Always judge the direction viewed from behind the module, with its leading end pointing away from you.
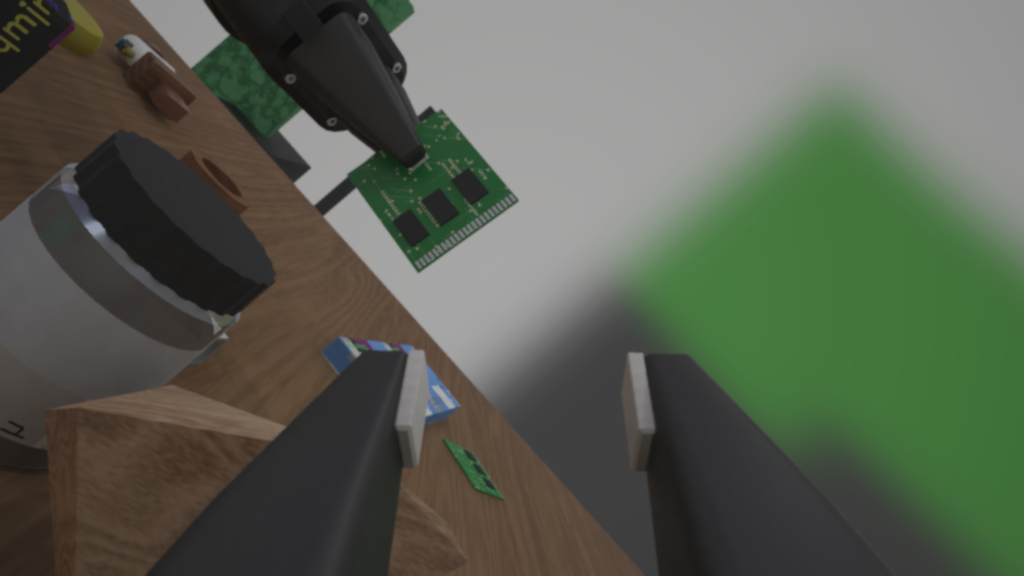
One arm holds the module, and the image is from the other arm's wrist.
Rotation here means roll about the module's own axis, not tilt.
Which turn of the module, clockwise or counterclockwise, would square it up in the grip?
Clockwise
